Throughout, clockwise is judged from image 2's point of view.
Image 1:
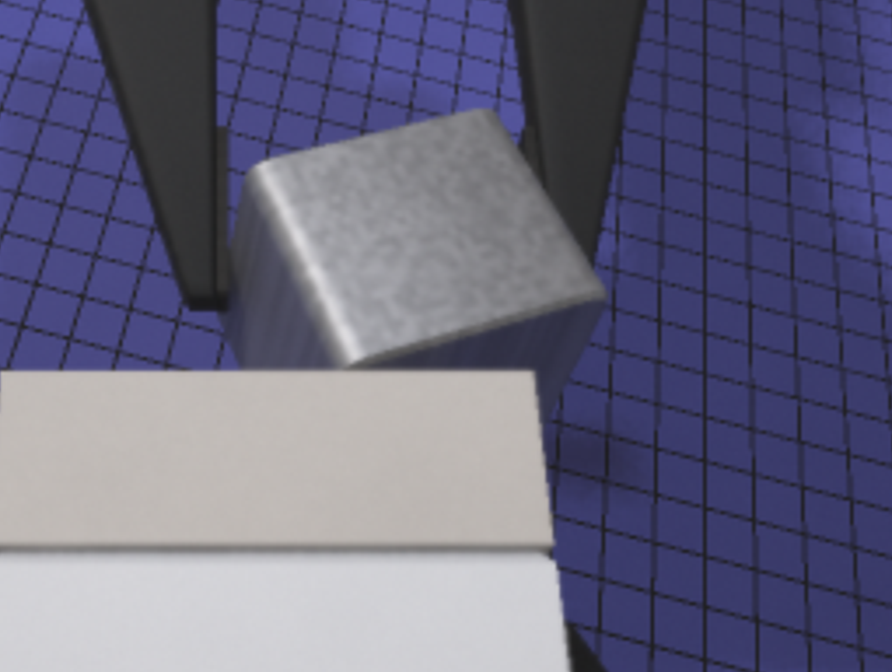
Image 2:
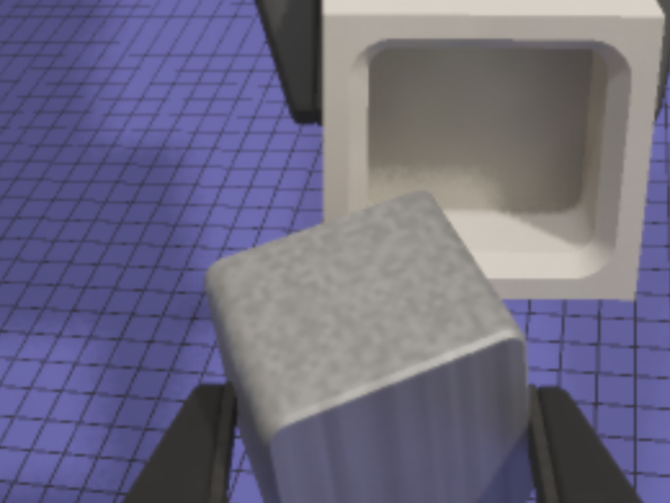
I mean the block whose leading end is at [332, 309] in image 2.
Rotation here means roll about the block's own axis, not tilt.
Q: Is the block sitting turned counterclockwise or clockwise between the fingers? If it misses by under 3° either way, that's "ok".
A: Counterclockwise
